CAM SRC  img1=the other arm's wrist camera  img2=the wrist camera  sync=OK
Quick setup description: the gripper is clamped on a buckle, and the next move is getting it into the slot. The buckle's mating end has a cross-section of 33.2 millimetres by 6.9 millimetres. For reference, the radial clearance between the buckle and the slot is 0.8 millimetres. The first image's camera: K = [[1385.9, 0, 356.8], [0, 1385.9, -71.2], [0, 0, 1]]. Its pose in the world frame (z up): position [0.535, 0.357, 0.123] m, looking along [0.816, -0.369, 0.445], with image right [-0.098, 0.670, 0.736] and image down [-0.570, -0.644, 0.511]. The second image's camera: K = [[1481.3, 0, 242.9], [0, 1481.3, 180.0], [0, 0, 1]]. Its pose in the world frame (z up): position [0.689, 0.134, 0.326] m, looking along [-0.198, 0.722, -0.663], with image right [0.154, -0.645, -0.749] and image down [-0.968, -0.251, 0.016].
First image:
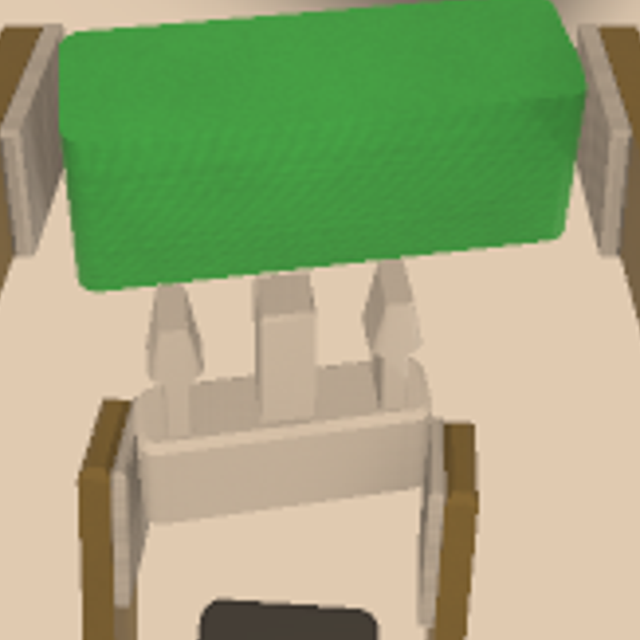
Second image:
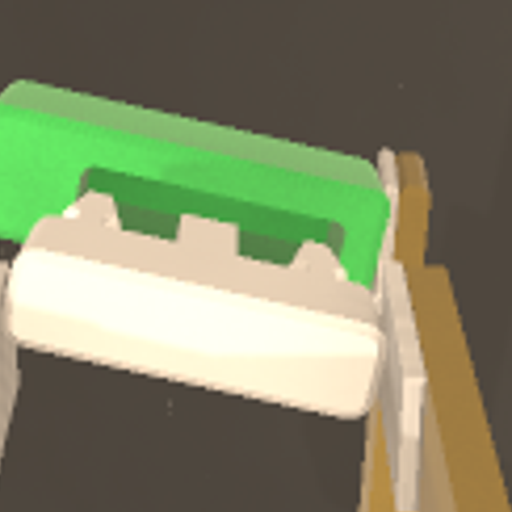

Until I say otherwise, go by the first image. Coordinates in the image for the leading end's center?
(284, 294)
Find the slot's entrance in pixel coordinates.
(280, 224)
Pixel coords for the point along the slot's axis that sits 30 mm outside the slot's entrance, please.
(280, 392)
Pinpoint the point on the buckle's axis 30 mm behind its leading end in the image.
(284, 449)
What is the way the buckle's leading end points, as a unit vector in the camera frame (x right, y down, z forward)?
[0.03, -0.82, -0.57]
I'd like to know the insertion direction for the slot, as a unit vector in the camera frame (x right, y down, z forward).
[0.03, -0.82, -0.57]
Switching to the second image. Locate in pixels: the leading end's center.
(202, 245)
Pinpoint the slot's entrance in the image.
(209, 225)
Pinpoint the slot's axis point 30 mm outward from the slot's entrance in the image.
(204, 289)
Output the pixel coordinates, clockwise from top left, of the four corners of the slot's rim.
(83, 163), (348, 224), (332, 286), (69, 226)
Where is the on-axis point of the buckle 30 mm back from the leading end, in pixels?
(196, 319)
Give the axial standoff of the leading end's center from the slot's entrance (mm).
12.2 mm
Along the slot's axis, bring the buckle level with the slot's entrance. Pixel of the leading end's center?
(204, 222)
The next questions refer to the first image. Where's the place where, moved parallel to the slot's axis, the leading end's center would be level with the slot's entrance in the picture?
(285, 221)
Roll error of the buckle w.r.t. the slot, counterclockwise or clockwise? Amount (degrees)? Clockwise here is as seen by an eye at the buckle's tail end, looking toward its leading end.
0 degrees
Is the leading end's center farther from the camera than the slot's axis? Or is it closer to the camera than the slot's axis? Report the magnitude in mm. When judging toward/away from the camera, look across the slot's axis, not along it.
farther, 0.4 mm
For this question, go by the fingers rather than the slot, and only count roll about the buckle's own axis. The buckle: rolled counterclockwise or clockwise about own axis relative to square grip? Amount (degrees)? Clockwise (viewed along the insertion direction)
clockwise, 13 degrees
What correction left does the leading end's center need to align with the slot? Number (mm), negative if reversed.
0.6
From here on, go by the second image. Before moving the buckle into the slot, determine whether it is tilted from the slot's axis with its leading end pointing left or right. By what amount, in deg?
0 degrees
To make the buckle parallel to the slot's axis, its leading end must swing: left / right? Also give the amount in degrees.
0 degrees
